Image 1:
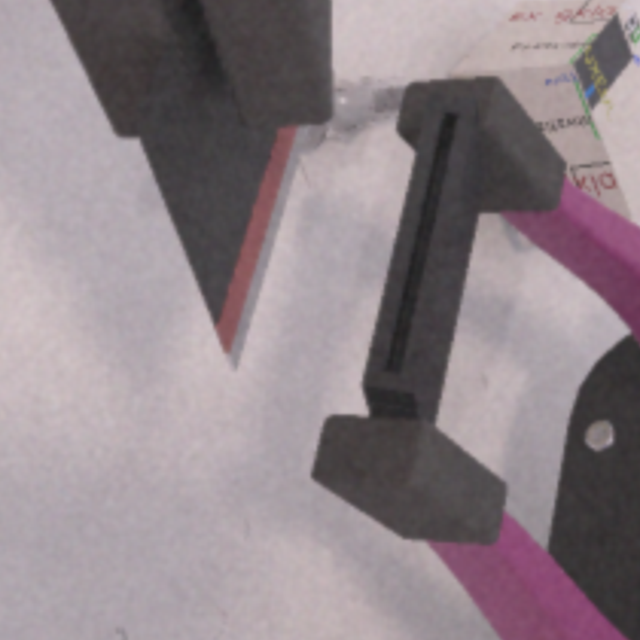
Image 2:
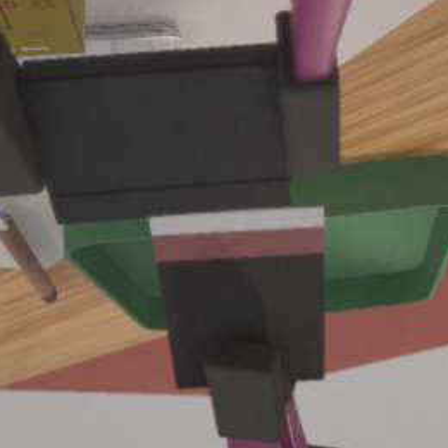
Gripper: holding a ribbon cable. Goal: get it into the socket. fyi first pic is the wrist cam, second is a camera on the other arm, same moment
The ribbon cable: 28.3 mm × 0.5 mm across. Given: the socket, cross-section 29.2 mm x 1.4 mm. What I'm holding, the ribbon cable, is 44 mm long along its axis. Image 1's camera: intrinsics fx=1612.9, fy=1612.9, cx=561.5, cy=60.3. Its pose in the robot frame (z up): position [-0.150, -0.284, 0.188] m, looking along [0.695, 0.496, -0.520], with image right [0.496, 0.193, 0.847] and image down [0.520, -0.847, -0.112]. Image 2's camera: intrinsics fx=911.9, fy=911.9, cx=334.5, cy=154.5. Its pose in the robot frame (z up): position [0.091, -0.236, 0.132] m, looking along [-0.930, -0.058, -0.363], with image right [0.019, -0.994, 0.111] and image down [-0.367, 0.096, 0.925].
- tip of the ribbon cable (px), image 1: (275, 231)
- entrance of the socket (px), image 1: (422, 235)
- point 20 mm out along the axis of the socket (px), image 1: (409, 146)
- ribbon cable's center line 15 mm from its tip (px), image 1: (252, 152)
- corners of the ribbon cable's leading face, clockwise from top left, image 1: (308, 110), (313, 110), (238, 364), (233, 363)
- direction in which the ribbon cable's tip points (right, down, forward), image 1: [-0.02, 0.54, 0.84]
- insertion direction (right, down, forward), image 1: [-0.02, 0.50, 0.86]
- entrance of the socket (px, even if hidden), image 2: (176, 203)
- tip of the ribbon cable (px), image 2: (236, 211)
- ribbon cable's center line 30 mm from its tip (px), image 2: (247, 336)
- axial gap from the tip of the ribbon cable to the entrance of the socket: 12.4 mm
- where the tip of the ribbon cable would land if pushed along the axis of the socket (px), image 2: (228, 150)
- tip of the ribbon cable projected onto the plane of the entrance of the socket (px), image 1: (292, 282)
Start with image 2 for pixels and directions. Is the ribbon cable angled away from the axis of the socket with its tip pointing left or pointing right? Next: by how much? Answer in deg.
right, 2.5 degrees
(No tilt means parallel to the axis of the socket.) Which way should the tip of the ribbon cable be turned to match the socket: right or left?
Left
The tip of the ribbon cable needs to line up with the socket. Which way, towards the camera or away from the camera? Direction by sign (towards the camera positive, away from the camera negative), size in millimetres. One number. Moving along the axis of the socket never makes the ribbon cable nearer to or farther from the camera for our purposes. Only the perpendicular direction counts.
10.7
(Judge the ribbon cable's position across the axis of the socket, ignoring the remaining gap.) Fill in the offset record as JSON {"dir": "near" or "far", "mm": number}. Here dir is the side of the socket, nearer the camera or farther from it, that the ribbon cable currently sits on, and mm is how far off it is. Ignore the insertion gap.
{"dir": "far", "mm": 10.7}
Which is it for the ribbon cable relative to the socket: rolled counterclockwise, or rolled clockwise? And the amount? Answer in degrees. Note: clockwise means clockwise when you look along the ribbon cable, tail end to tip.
clockwise, 0.4 degrees
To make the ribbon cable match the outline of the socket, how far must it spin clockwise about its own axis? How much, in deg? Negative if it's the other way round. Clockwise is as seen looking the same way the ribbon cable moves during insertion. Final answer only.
-0.4
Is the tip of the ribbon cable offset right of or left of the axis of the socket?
right
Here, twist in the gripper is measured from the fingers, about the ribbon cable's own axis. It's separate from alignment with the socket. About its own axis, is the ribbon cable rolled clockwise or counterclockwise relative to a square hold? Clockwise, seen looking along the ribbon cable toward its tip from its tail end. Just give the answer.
clockwise
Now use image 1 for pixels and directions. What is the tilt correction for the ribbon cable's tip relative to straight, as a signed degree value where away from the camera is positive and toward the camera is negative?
+2.3°
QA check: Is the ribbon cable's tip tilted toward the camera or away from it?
The tip is tilted 2.3° toward the camera.
